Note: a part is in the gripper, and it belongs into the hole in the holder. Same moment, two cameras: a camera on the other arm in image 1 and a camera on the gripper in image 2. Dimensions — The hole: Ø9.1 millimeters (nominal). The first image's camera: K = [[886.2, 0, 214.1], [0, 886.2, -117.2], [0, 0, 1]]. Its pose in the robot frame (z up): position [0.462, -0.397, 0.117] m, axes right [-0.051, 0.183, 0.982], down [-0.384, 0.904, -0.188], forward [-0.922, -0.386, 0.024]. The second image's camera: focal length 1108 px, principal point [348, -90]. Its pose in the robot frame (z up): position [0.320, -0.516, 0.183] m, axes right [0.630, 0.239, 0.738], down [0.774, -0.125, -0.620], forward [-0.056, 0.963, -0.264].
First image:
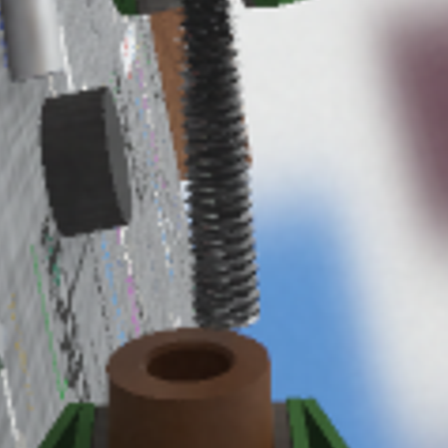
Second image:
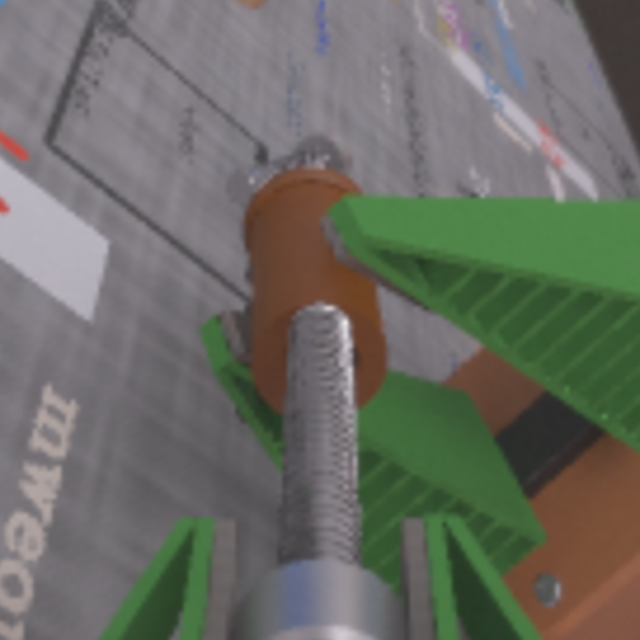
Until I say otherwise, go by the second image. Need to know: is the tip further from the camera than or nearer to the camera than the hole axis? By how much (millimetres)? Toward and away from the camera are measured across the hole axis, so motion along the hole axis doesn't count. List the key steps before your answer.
The second image: tip at [320, 330], hole at [319, 363]
The first image: tip at [227, 319], hole at [188, 360]
Let g be the gap along the axis, d the offset away from the second image's camera, and s the offset to the right in the second image
s ≈ 0.4 mm
In the second image it looks -3.8 mm out along the axis: 0.6 g + 0.8 d = -3.8
In the first image it looks 3.9 mm out along the axis: 0.92 g - 0.29 d - 0.25 s = 3.9
Solving: g = 2.3 mm, d = -6.5 mm
Answer: Nearer, 6.5 mm
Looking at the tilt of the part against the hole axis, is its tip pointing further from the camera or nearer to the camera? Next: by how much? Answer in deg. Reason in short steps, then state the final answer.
If it were straight, the part would be seen about 35° from end-on
It's seen about 35° from end-on
Its tail end leans 35 - 35 = 0°
Answer: 0 degrees
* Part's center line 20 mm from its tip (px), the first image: [214, 137]
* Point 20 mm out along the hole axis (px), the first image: [183, 169]
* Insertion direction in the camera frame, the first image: [0.03, 0.99, -0.10]
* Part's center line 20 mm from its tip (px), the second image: [320, 444]
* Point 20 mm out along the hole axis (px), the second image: [329, 479]
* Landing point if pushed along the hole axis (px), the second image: [319, 319]
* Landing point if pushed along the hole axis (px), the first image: [227, 340]
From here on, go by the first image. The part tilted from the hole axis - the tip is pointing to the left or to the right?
Right
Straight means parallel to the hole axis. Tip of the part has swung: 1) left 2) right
2
